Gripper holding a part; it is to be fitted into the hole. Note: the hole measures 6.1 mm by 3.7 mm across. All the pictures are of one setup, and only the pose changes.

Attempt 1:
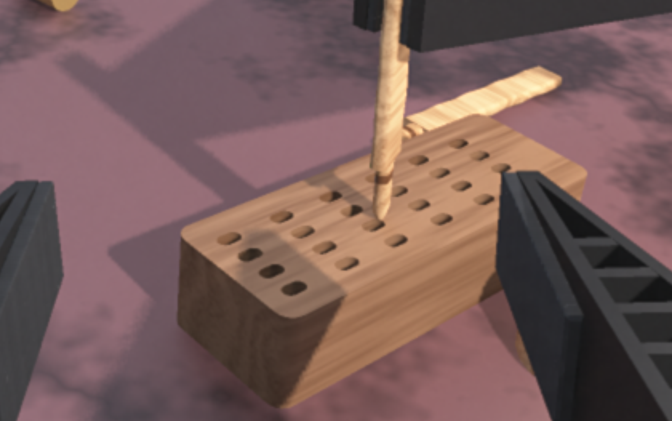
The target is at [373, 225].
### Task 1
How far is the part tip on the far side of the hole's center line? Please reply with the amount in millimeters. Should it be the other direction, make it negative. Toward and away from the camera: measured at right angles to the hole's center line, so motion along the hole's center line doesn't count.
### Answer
4.1

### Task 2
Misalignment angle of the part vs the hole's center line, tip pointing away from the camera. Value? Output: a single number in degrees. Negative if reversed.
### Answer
0

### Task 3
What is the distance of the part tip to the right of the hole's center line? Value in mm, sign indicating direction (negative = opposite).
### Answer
1.2
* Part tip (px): [380, 215]

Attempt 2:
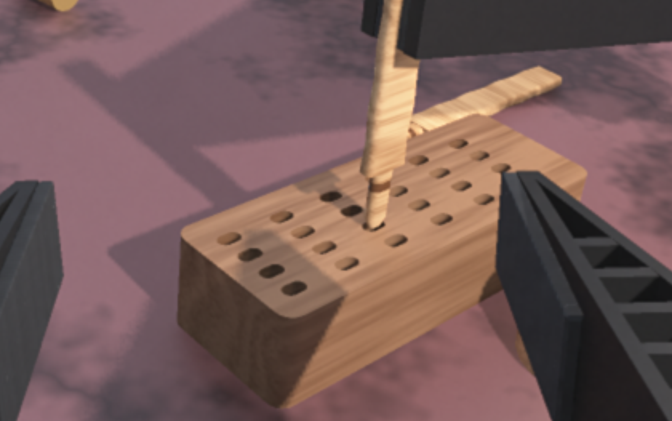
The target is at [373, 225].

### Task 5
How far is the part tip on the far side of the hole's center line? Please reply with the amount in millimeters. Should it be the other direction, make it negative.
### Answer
0.0

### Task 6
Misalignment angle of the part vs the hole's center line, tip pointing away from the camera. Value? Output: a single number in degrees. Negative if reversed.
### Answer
0

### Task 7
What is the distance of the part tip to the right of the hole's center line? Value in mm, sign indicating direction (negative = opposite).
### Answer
0.0
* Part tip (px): [373, 224]

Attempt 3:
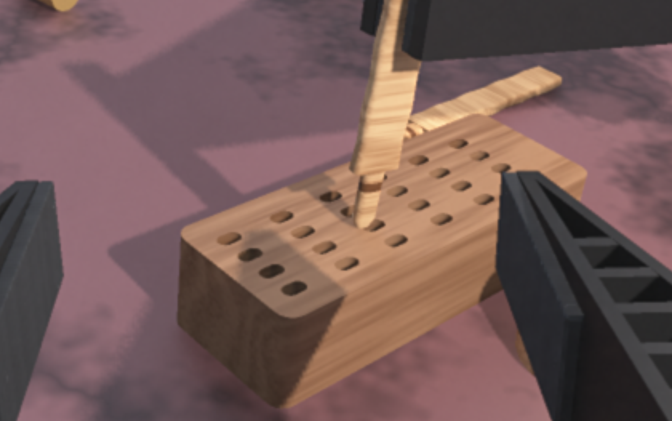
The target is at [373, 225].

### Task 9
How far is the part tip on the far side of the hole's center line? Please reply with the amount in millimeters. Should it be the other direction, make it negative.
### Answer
-1.1

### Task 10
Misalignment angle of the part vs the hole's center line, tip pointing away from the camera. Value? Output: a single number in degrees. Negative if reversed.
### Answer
-1

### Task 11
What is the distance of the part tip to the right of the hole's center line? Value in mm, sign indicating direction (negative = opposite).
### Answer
-2.7
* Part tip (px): [361, 225]

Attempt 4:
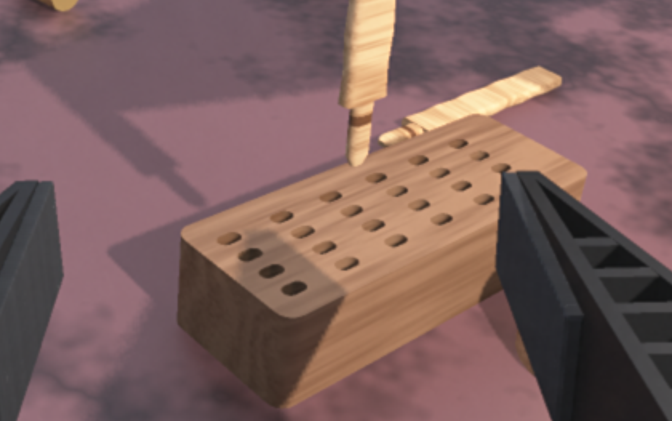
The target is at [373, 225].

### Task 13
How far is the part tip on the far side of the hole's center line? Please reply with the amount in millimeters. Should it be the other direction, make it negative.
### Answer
-6.1

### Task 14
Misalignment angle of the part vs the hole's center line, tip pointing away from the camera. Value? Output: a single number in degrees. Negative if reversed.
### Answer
-1

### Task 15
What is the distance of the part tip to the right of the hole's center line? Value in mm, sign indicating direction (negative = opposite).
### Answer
-5.8
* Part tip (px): [355, 163]

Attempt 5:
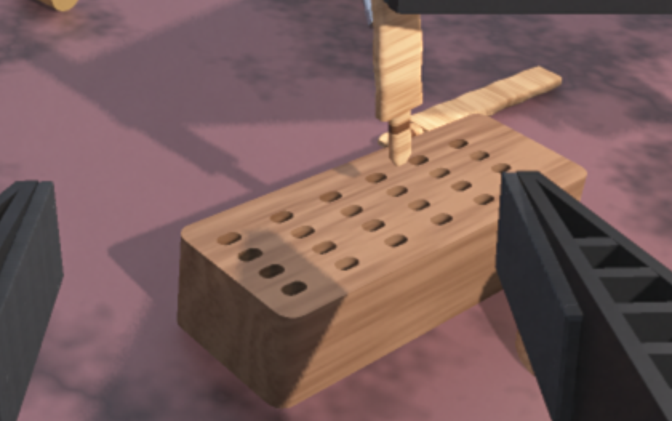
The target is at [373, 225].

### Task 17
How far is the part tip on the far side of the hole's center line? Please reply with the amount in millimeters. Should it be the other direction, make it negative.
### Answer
10.9

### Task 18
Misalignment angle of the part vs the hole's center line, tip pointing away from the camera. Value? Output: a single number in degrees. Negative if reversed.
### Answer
10

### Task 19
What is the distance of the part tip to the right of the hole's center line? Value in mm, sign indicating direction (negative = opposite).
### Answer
3.8
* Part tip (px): [400, 162]
